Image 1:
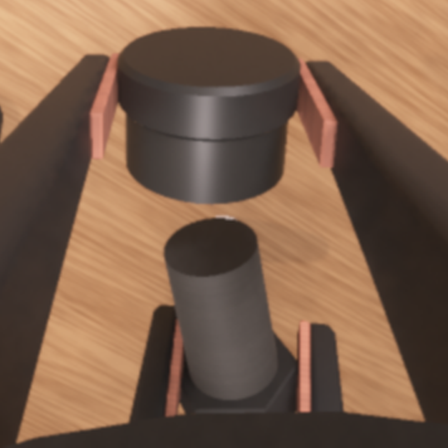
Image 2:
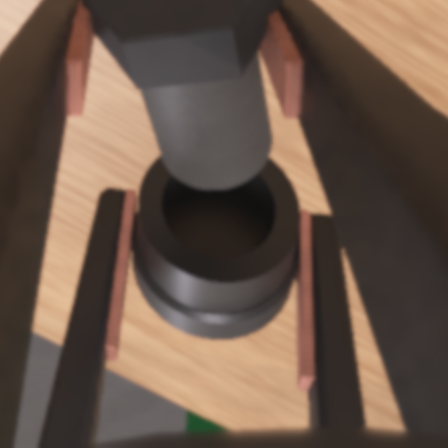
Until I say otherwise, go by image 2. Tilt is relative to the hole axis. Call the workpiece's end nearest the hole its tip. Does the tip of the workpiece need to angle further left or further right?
Further left
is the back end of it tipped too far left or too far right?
left
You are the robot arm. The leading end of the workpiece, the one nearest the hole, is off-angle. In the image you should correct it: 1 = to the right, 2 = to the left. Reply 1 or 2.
2
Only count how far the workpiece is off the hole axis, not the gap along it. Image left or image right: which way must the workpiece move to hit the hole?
Image right
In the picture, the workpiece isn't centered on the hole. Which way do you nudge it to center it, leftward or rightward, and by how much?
Rightward, 2 mm
